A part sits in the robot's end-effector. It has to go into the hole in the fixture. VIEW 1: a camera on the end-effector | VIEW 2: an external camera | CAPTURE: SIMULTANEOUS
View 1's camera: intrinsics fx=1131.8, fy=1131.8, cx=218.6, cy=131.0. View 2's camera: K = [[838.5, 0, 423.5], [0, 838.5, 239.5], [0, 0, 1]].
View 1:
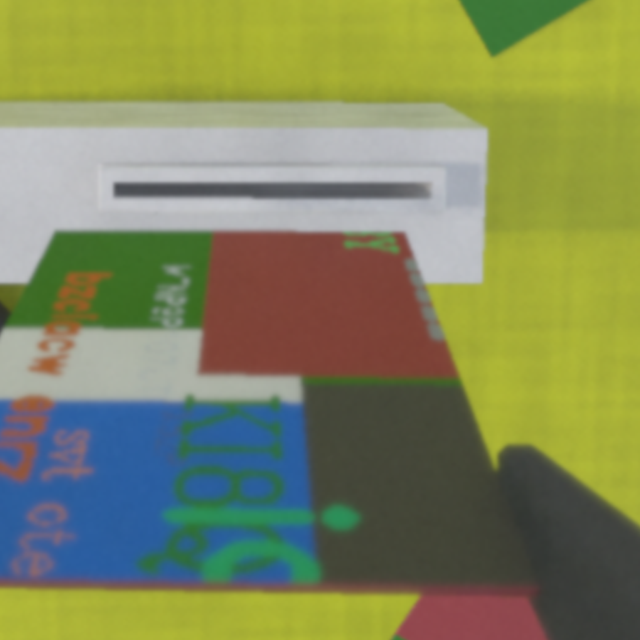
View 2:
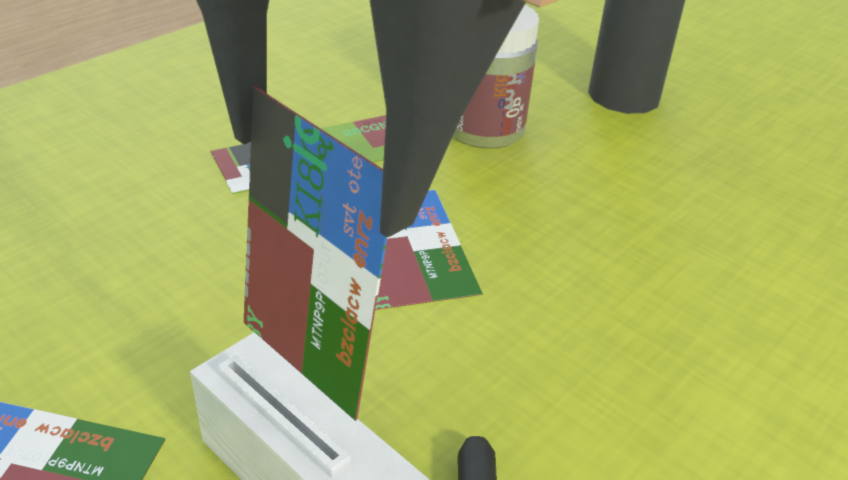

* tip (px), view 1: (229, 232)
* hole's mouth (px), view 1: (273, 190)
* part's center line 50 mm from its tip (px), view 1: (218, 382)
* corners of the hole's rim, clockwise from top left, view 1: (112, 181), (432, 182), (432, 198), (113, 198)
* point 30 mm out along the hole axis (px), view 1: (284, 229)
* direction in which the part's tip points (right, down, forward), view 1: [0.03, -0.25, 0.97]
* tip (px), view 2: (297, 369)
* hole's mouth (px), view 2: (280, 408)
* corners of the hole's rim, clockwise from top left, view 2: (226, 365), (233, 360), (339, 455), (332, 460)
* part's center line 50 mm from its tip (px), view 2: (309, 242)
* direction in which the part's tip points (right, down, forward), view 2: [-0.16, 0.80, 0.58]
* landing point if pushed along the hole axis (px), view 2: (300, 418)
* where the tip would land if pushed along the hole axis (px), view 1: (226, 201)

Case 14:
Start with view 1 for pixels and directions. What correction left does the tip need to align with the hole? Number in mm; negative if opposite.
-8.2

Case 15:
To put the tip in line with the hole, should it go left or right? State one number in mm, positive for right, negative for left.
+8.2

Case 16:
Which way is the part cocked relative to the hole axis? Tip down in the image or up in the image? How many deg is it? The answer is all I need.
up, 6 degrees

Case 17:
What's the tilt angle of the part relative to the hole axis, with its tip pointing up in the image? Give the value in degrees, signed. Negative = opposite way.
+6

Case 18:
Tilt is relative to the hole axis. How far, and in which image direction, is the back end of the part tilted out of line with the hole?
3° to the left

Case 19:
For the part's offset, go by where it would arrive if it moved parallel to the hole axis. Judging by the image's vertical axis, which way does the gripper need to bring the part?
Up

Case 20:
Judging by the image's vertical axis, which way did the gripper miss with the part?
Down

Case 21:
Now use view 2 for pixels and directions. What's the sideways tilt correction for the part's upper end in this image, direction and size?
Left, 7°

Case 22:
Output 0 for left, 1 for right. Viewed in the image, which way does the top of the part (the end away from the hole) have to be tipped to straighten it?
0
